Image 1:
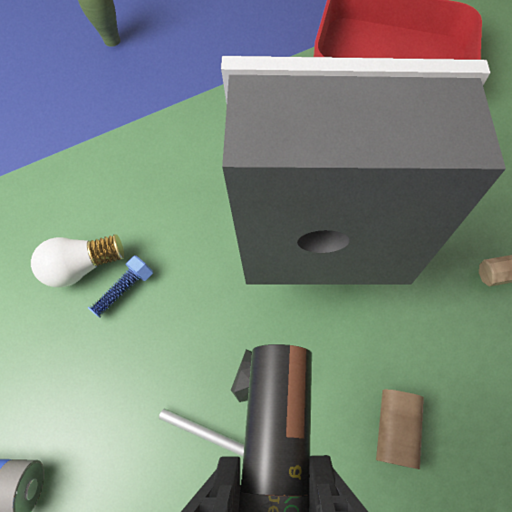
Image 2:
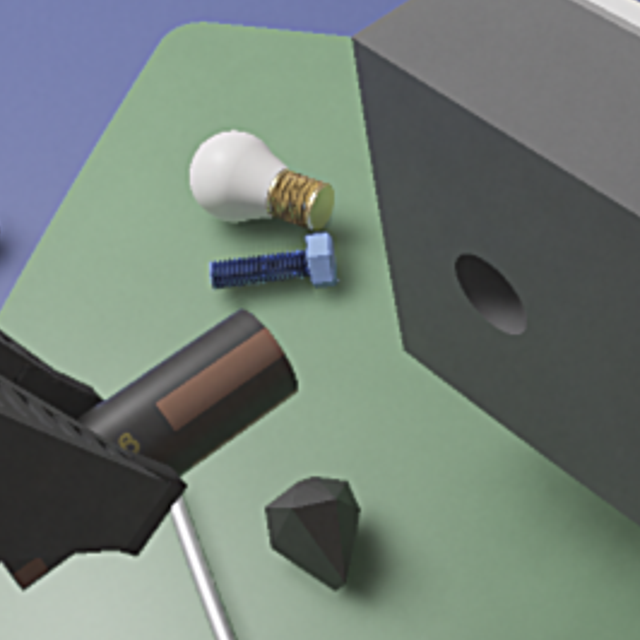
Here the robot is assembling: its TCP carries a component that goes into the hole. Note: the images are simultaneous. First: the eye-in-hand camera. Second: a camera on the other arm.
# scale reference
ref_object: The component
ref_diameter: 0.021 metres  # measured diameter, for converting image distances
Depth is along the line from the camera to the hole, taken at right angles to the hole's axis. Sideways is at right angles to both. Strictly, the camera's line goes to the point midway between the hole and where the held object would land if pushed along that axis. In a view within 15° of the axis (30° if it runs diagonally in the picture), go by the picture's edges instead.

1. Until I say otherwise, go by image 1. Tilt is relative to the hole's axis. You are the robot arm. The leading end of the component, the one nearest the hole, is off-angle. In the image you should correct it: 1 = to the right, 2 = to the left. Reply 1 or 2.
2
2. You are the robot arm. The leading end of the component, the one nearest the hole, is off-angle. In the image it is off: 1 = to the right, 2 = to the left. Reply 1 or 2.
1
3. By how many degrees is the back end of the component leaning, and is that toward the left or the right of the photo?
3°, toward the left.
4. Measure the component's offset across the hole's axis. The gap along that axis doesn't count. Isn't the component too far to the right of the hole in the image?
No
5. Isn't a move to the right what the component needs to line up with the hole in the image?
Yes
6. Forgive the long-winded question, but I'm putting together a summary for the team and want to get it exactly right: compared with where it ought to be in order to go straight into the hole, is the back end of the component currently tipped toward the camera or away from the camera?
Toward
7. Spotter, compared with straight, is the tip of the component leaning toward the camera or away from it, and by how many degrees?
Away from the camera, 2°
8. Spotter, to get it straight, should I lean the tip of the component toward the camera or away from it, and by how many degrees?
Toward the camera, 2°
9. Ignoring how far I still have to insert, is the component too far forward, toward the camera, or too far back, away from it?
It's too far forward.
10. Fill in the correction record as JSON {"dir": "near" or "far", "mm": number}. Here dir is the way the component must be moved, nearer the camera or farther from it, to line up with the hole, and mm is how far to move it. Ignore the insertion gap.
{"dir": "far", "mm": 11.9}
